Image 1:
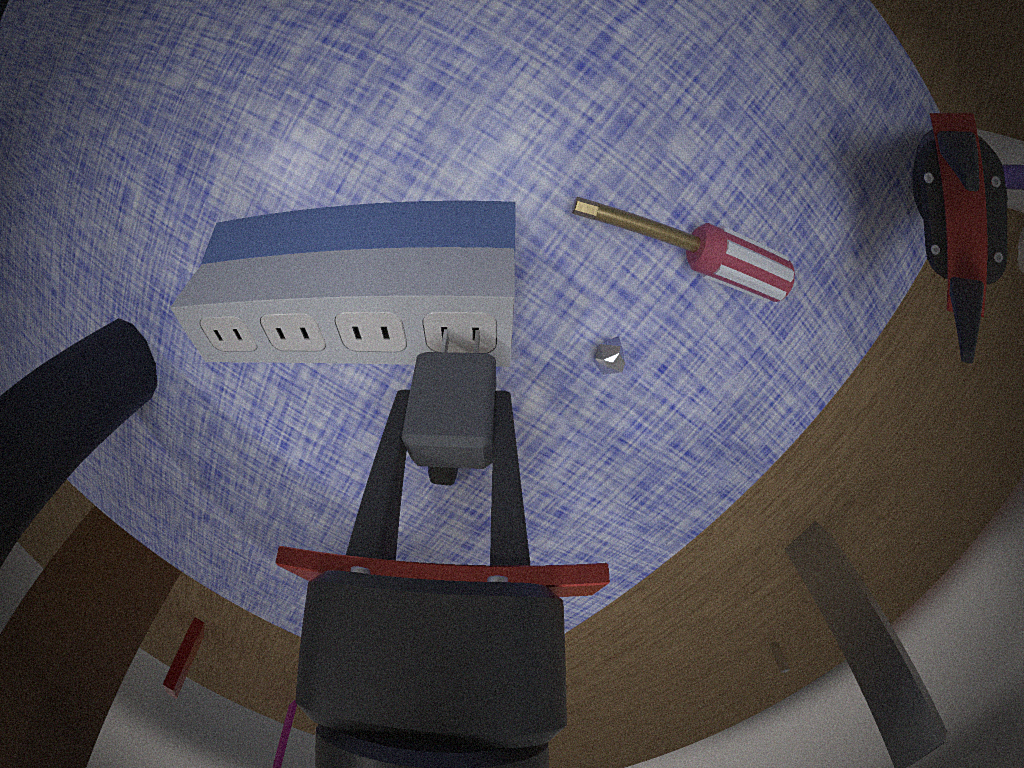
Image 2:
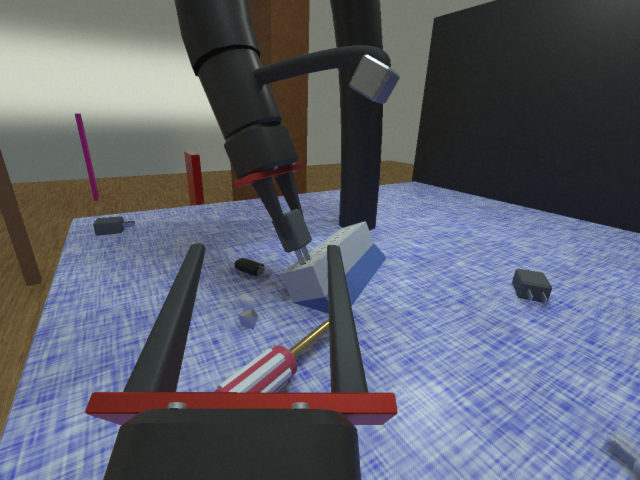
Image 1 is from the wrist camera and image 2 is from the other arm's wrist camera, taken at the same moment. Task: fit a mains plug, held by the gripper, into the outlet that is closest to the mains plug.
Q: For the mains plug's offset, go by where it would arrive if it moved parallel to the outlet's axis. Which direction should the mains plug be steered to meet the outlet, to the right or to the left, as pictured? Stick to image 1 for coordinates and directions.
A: It should be steered to the left.
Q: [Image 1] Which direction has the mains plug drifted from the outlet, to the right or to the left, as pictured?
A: It has drifted to the right.
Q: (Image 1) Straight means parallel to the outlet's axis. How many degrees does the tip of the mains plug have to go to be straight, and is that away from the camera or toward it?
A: 2°, away from the camera
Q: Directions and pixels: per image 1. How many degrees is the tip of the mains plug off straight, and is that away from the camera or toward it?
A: 2°, toward the camera
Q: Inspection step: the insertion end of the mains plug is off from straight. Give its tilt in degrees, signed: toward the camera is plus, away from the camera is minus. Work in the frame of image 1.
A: 2°
